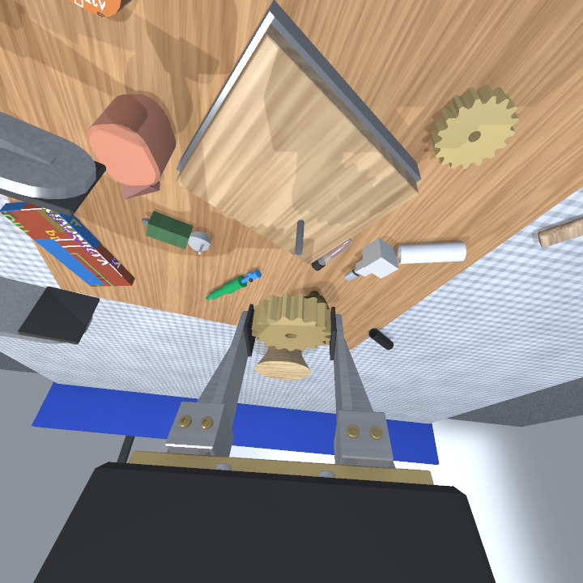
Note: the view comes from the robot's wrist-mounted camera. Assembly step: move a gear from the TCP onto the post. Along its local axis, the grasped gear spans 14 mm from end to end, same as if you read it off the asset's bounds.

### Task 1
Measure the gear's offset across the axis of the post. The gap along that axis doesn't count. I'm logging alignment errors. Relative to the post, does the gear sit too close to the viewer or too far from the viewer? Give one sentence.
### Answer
It sits too close to the viewer.

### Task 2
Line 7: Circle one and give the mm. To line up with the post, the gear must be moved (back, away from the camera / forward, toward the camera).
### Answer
Back, away from the camera, 4.5 mm

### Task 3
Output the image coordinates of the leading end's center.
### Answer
[292, 313]

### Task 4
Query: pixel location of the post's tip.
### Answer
[298, 252]

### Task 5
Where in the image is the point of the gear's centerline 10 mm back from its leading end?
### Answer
[291, 329]

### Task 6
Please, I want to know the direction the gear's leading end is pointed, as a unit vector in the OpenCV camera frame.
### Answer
[0.06, -0.84, 0.54]

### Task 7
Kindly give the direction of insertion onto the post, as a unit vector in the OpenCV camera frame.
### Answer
[0.07, -0.83, 0.55]

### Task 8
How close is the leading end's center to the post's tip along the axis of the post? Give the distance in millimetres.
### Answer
49.0 mm

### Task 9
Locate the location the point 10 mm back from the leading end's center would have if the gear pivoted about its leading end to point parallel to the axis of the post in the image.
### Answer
[291, 329]

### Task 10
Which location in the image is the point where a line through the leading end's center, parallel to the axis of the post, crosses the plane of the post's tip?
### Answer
[297, 247]

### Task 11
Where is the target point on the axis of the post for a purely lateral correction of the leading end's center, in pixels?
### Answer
[293, 317]

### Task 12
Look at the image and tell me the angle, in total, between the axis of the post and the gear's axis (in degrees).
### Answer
1
